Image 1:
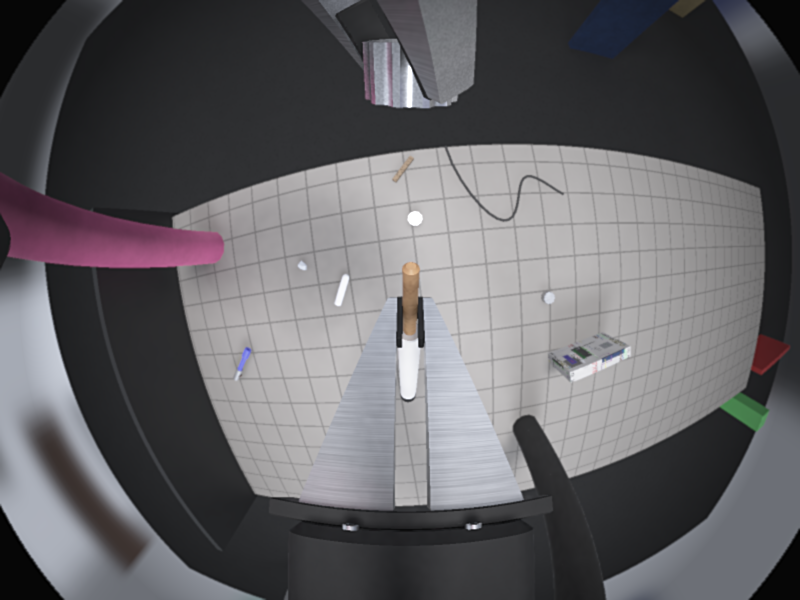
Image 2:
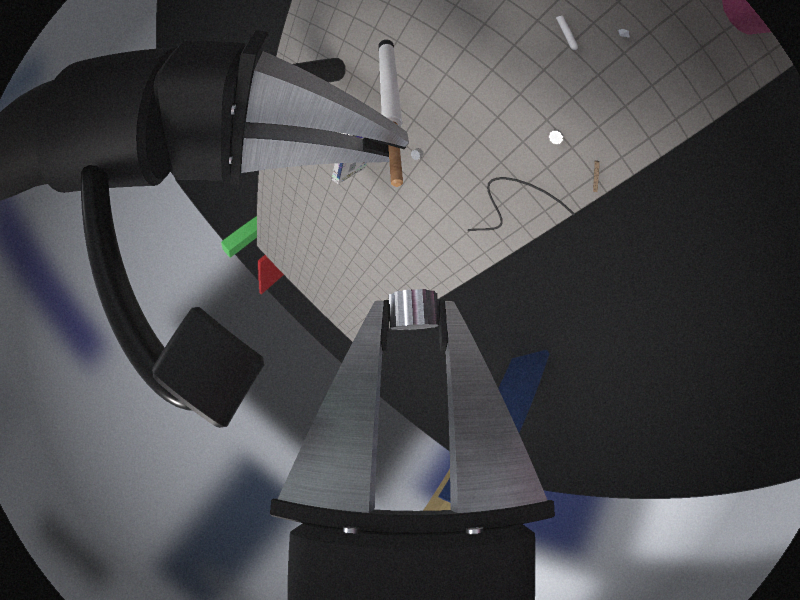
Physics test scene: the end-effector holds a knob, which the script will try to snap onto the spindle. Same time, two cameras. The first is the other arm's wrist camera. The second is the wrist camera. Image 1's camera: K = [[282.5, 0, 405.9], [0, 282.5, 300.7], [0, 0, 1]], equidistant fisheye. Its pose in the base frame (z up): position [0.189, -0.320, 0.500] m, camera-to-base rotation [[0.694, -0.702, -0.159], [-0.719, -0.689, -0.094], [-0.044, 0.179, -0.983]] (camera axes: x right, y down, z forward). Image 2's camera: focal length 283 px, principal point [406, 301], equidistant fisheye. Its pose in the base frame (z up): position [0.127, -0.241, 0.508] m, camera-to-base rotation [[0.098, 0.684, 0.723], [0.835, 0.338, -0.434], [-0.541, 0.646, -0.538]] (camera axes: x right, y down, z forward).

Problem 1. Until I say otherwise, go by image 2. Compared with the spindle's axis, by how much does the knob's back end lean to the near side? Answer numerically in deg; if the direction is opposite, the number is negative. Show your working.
If it were straight, the knob would be seen about 78° from end-on
It's seen about 78° from end-on
Its back end leans 78 - 78 = 0°
=> 0
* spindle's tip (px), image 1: [411, 265]
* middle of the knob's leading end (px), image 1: [411, 96]
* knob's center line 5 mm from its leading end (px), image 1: [411, 77]
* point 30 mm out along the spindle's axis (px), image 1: [412, 193]
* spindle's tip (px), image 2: [397, 184]
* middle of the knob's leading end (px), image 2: [412, 294]
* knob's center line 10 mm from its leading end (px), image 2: [414, 317]
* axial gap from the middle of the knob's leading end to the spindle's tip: 56.9 mm
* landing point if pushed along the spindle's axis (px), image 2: [403, 185]
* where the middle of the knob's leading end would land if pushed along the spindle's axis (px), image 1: [409, 259]
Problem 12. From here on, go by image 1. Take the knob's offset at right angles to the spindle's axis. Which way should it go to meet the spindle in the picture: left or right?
Right
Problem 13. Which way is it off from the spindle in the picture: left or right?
Left
